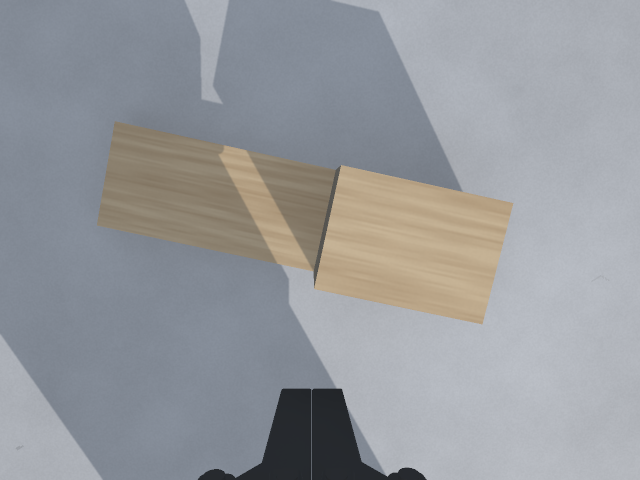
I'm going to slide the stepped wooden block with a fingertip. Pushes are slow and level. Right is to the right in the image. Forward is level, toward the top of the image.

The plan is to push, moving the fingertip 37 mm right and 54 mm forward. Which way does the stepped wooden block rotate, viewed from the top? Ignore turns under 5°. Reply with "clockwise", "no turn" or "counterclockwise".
counterclockwise
